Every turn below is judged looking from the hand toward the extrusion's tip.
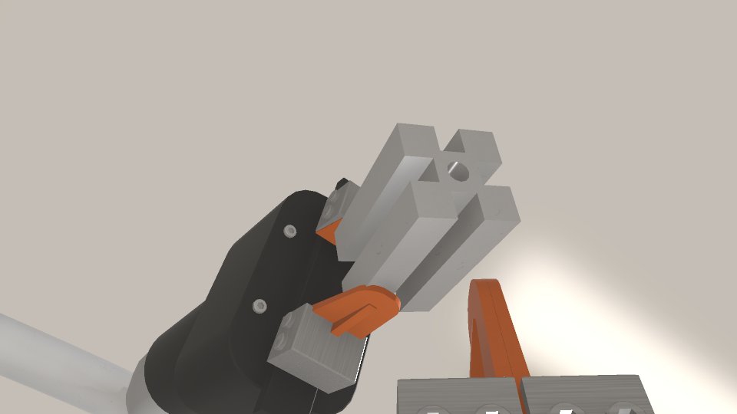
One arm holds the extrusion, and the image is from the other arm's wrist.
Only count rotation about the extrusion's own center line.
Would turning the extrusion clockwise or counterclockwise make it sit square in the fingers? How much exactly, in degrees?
24 degrees counterclockwise
